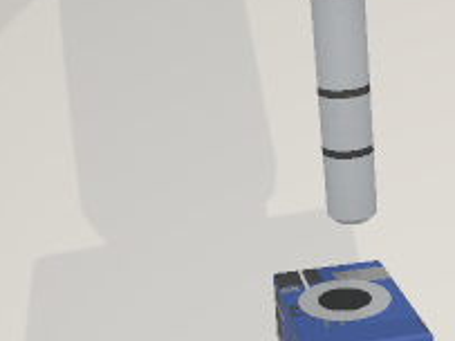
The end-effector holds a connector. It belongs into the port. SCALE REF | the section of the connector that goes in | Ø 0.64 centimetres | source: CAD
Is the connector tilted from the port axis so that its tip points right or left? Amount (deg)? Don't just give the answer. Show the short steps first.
Tip at (352, 217)
20 mm back along its center line: (342, 63)
If it were straight, that would be at (347, 61)
The difference has a component of 5.0 px left
At about 8.35 px/mm, that's 5.0 / 8.35 = 0.6 mm
Its tail end leans asin(0.6 / 20) = 2° that way, so its tip points right
=> right, 2°
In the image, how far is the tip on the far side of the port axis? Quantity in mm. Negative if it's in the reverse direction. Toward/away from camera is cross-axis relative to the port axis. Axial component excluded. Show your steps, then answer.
Tip at (352, 217), port at (344, 299)
Gap along the axis ≈ 11.2 mm
Pushed straight in, it lands at (355, 297)
Its miss has a component of 1.0 px to the far side
Scale that way ≈ 3.34 px/mm
Offset = 1.0 / 3.34 = 0.3 mm
=> 0.3
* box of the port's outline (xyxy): [317, 287, 371, 311]
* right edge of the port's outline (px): (371, 298)
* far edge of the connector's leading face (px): (352, 211)
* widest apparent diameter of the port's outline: 54 px
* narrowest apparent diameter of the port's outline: 24 px
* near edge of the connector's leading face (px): (353, 224)
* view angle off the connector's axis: 67°
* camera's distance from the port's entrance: 11.7 cm
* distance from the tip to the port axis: 1.4 mm
